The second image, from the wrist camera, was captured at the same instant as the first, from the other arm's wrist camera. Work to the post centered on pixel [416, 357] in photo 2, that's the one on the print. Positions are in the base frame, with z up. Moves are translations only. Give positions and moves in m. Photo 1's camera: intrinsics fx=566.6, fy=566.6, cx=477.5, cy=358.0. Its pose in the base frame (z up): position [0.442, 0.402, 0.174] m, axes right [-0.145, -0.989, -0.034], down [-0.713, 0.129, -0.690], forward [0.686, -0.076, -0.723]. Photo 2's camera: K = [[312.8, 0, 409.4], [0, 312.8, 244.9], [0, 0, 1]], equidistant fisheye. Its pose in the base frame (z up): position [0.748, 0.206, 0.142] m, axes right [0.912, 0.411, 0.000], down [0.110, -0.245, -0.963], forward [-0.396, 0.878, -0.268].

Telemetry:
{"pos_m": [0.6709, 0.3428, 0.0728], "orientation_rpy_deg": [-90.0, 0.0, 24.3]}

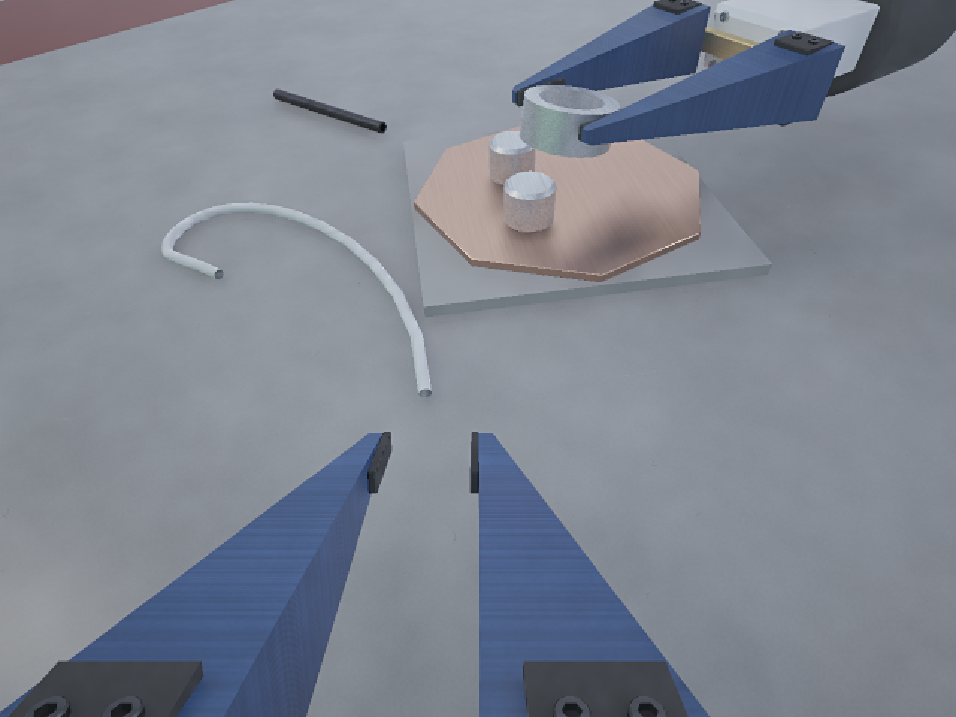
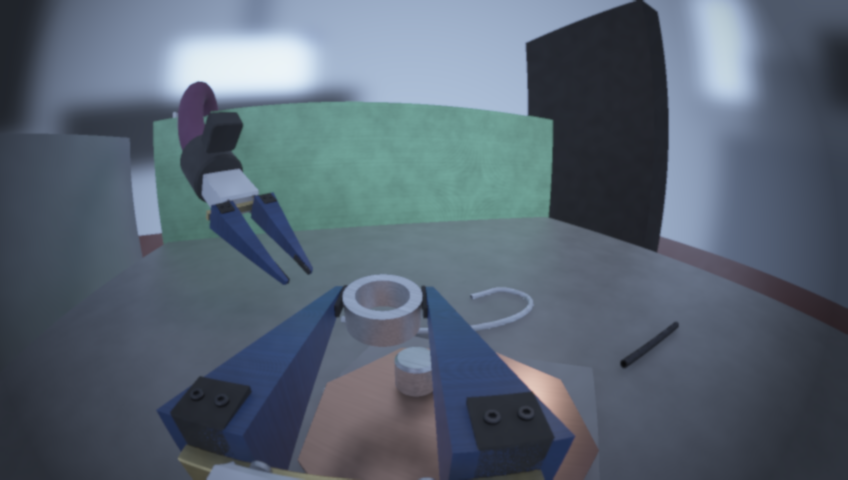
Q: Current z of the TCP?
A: 0.0728 m
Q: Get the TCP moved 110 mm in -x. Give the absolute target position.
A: [0.5609, 0.3428, 0.0728]
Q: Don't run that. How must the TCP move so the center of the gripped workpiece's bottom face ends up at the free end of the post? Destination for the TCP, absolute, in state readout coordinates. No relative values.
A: [0.6854, 0.3542, 0.0462]
